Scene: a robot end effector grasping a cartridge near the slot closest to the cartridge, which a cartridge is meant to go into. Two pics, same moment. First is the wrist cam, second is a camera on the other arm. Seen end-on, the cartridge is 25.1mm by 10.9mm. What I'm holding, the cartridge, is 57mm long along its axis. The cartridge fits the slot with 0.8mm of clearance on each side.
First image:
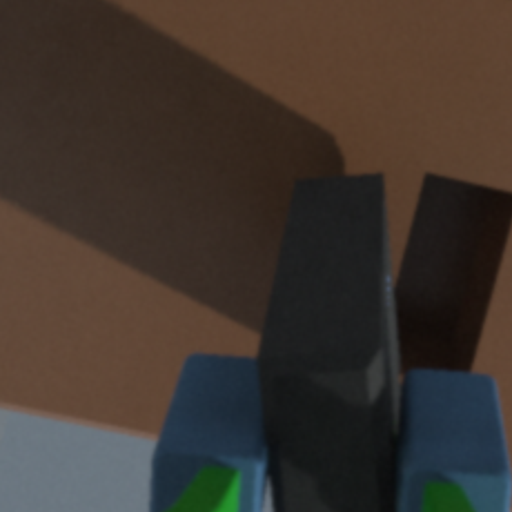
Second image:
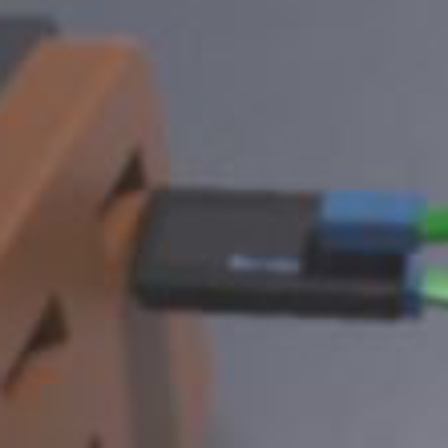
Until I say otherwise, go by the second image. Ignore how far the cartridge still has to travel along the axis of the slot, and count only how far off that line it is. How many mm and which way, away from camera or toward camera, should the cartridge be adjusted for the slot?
8.1 mm toward the camera.
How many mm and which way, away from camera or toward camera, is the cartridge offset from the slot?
8.1 mm away from the camera.
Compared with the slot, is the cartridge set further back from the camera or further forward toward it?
Further back
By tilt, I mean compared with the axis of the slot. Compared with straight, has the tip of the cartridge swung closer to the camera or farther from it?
closer
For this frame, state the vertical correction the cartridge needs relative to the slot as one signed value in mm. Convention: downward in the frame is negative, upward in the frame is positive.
+9.7 mm
